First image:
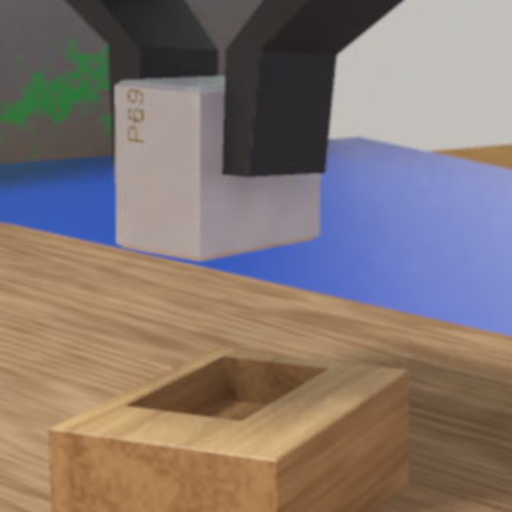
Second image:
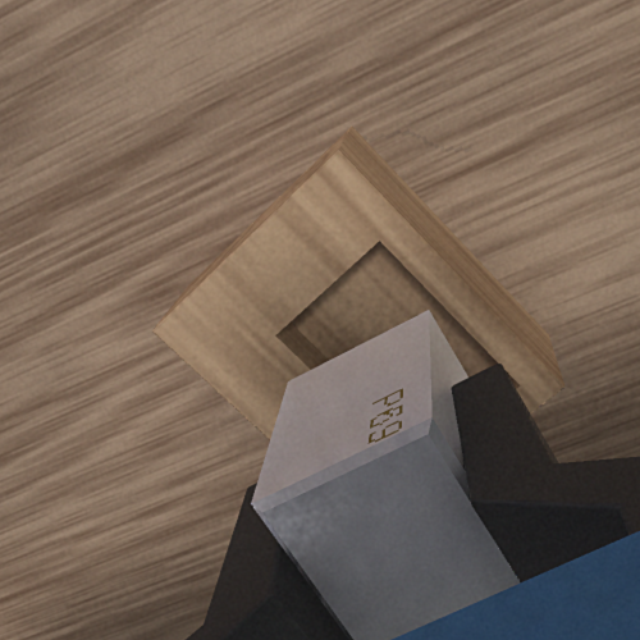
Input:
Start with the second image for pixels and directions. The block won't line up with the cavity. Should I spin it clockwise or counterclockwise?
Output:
Spin it 14° counterclockwise.
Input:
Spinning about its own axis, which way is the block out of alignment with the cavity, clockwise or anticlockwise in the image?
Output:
It's out clockwise.
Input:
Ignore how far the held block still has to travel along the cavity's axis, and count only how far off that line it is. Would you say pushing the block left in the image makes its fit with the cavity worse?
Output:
No
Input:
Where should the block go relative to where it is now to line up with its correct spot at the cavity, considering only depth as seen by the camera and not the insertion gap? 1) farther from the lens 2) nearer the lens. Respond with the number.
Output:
1
